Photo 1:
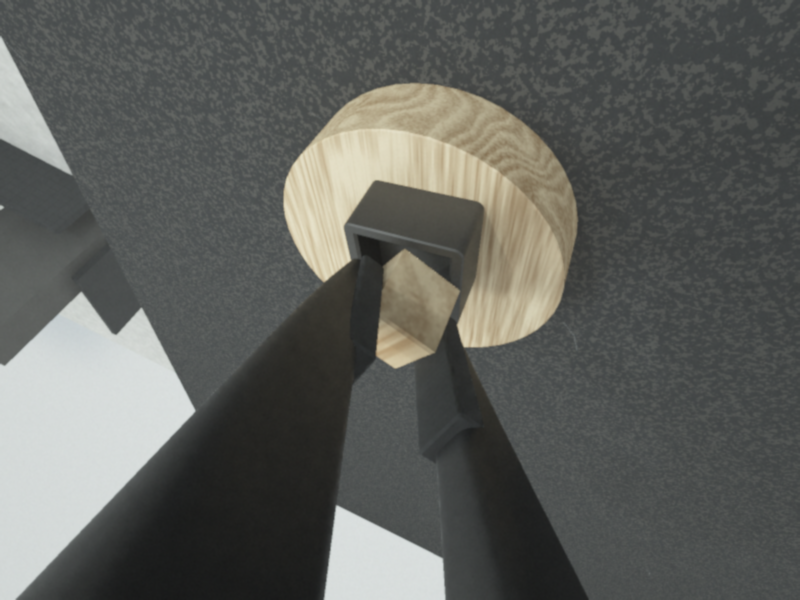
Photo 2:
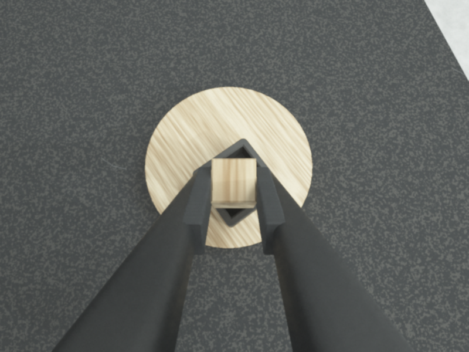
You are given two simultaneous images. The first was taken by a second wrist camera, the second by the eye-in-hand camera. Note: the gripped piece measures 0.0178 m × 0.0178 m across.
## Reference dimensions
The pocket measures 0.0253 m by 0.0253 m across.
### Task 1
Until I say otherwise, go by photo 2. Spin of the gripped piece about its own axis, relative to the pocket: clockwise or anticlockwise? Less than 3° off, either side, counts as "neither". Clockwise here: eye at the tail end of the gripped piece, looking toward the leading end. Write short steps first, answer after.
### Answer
Across its leading end, its midline runs from [216, 189] to [251, 189]
Matched to the pocket, that would run from [219, 199] to [247, 179]
So it's rolled about 36° clockwise
Answer: Clockwise
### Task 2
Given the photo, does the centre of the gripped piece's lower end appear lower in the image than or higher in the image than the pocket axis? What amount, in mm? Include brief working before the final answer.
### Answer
Leading end at [233, 189], pocket at [237, 180]
Gap along the axis ≈ 1.7 mm
Pushed straight in, it lands at [233, 189]
Its miss has a component of 9.6 px toward the bottom of the picture
Scale that way ≈ 2.06 px/mm
Offset = 9.6 / 2.06 = 4.7 mm
Answer: Lower, 4.7 mm
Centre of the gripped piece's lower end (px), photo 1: [414, 281]
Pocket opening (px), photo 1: [403, 279]
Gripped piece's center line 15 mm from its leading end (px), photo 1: [393, 326]
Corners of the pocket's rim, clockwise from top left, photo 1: [355, 235], [449, 259], [446, 318], [367, 294]
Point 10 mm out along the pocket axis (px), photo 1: [389, 307]
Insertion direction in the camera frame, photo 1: [0.37, -0.76, 0.54]
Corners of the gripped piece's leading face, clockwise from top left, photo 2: [216, 172], [251, 172], [251, 206], [216, 206]
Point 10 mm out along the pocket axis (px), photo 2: [237, 175]
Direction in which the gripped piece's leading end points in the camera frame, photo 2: [0.00, 0.23, 0.97]
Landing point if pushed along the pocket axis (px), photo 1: [417, 276]
